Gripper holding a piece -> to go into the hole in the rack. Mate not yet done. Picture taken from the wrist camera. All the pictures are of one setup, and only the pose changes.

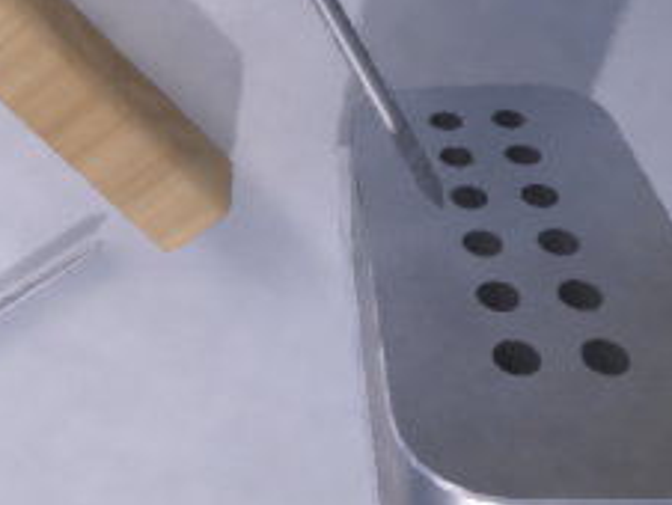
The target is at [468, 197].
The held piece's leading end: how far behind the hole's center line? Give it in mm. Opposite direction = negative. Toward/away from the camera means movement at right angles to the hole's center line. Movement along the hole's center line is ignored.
-9.1

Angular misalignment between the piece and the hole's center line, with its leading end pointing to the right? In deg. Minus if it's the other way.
23
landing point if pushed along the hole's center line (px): [442, 237]

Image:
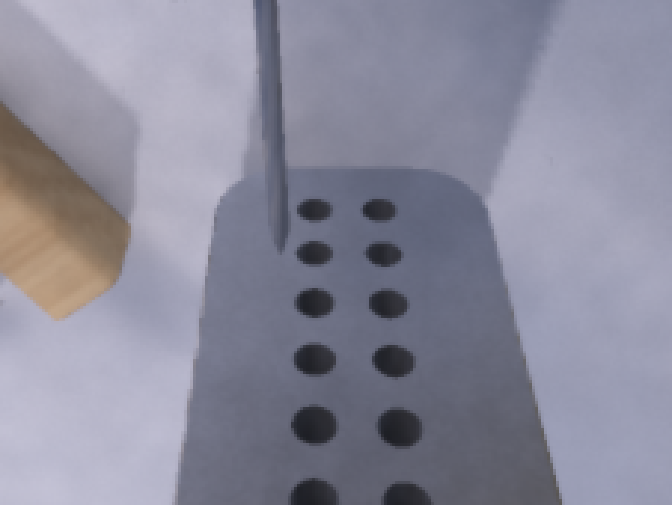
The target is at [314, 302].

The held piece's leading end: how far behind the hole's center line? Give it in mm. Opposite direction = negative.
0.2

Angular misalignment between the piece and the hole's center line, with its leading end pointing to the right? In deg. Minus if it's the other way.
0
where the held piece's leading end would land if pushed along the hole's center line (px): [283, 302]

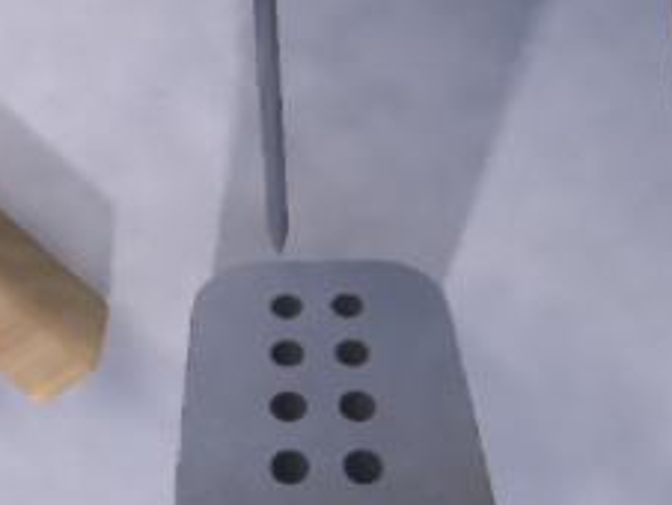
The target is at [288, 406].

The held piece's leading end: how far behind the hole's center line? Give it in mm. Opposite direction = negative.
0.0

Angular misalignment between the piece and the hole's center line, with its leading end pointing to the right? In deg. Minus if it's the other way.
0
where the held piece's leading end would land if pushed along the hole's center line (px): [288, 406]

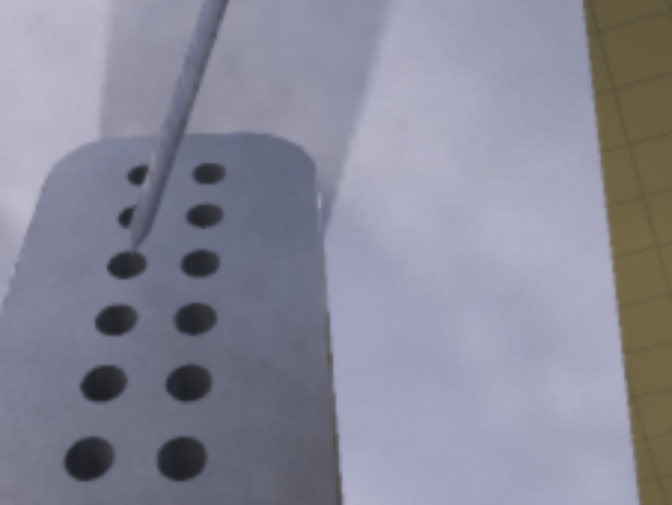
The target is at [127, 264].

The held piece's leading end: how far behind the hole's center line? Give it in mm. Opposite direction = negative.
-1.1

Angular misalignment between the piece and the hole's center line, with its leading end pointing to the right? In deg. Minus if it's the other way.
-21
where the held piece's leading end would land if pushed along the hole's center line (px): [134, 269]

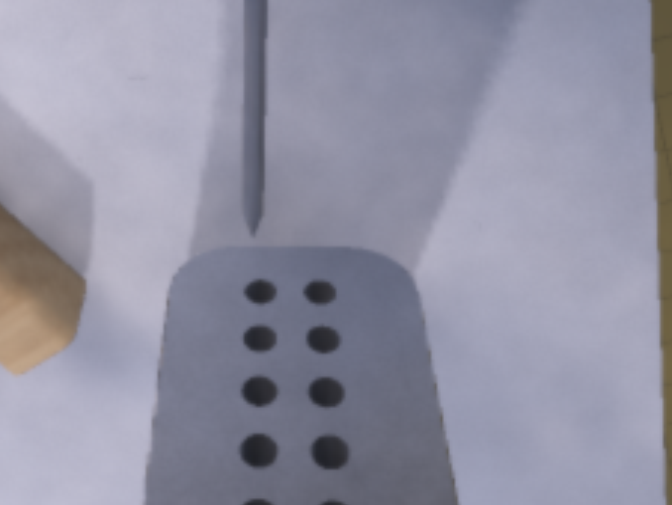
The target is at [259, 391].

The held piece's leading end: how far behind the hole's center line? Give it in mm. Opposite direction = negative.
1.2

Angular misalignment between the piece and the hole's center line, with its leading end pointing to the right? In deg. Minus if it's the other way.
-2
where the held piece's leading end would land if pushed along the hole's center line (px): [257, 383]
